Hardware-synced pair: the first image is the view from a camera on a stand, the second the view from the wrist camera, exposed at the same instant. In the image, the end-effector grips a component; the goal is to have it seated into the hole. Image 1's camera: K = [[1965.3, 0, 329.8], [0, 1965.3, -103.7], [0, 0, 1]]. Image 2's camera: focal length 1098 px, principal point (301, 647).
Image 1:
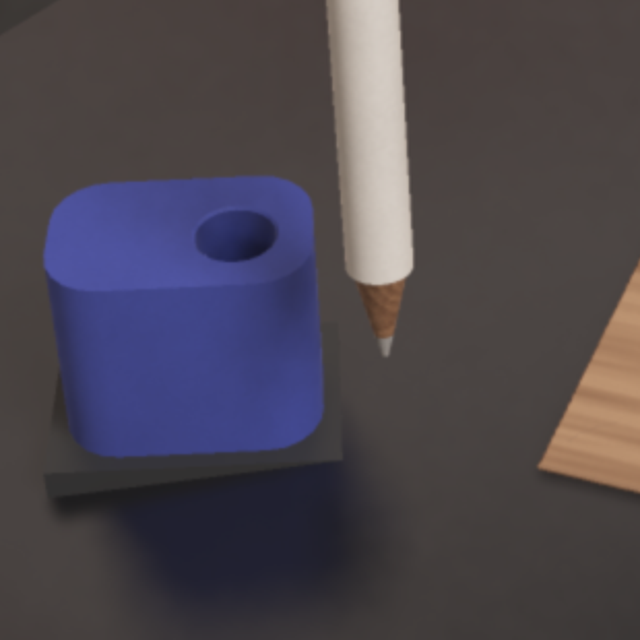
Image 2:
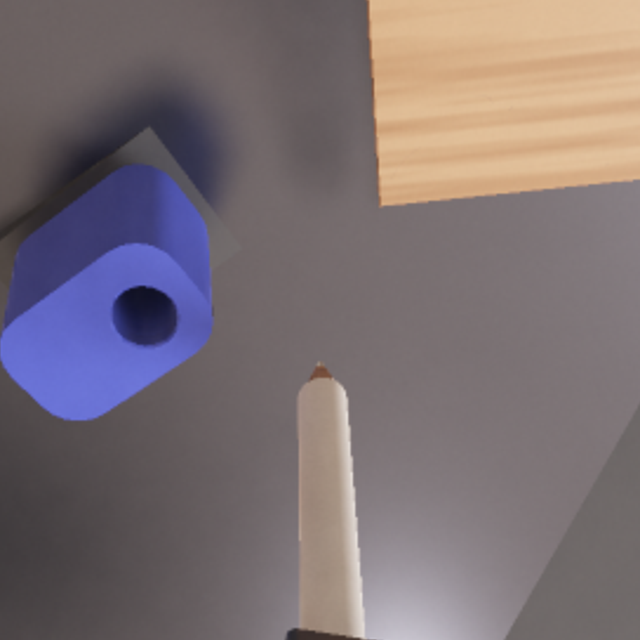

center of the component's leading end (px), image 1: (385, 354)
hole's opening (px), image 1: (235, 233)
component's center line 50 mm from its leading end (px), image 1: (364, 34)
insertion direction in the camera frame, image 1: [0.05, 0.87, 0.49]
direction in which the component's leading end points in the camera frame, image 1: [0.06, 0.92, 0.39]
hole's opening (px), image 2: (144, 317)
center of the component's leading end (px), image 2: (320, 363)
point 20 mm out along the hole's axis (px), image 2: (143, 376)
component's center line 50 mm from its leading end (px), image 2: (326, 507)
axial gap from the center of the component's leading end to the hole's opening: 0 mm
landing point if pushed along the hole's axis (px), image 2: (320, 362)
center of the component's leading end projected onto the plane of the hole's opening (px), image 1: (385, 355)
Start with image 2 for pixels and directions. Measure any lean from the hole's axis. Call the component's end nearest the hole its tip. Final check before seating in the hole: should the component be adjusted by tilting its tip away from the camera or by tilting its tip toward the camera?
It should be adjusted by tilting its tip 5° toward the camera.
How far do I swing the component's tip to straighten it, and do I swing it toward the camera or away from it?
5°, toward the camera
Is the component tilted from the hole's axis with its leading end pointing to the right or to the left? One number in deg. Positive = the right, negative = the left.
4
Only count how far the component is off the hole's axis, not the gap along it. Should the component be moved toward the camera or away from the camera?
toward the camera
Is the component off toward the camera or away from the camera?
away from the camera
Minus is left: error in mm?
33 mm
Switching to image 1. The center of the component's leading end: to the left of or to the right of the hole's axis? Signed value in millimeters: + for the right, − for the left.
21
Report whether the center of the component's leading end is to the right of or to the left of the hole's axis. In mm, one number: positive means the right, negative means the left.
21
